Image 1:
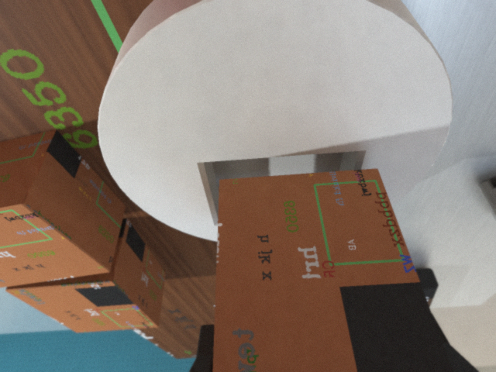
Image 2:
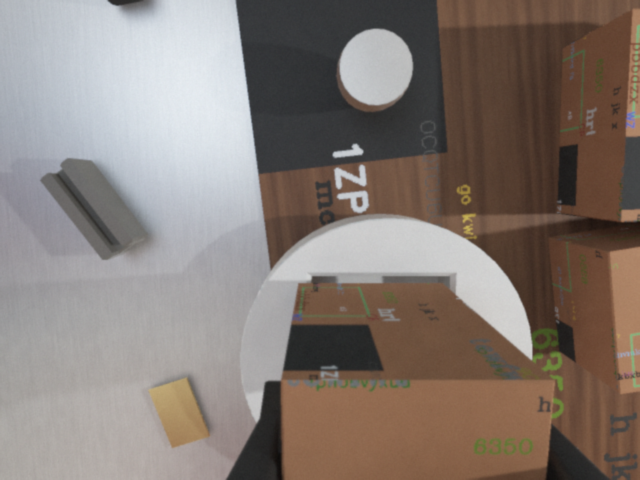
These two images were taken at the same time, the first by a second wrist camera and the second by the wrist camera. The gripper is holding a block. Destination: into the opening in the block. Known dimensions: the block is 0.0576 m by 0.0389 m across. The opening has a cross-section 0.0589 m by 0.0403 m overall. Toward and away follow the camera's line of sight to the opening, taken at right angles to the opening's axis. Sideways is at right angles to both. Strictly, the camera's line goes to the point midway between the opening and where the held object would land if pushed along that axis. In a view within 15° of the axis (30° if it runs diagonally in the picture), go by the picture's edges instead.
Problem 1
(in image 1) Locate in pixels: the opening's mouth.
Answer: [280, 192]
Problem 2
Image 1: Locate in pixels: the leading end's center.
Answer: [295, 205]
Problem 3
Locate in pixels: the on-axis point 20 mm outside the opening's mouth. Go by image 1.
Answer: [285, 234]
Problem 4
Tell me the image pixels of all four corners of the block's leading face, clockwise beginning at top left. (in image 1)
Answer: [220, 179], [375, 168], [357, 226], [232, 234]
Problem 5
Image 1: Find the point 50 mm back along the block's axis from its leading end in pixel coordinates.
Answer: [314, 331]
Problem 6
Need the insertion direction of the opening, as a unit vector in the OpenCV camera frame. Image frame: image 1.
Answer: [-0.03, -0.78, 0.63]
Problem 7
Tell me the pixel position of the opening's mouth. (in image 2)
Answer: [380, 323]
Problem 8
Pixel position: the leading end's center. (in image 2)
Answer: [369, 329]
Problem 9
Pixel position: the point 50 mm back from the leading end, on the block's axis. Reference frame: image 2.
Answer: [392, 398]
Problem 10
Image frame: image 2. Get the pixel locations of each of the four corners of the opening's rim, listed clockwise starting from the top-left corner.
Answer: [311, 277], [451, 277], [447, 368], [311, 368]
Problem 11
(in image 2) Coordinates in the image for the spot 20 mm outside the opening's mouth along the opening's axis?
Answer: [389, 342]
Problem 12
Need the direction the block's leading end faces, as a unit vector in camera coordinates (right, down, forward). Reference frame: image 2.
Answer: [0.00, -0.14, 0.99]
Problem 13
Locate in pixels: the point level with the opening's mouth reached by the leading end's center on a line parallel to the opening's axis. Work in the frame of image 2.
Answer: [367, 323]
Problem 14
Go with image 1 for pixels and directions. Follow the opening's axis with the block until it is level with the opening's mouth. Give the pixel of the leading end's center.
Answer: [294, 192]
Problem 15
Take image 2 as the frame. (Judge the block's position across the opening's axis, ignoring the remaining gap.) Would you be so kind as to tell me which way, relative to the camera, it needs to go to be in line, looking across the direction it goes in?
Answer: Away from the camera
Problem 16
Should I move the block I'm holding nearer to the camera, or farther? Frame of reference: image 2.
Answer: I should move it farther.
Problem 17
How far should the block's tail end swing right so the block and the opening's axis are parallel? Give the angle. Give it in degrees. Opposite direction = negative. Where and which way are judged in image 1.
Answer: 0
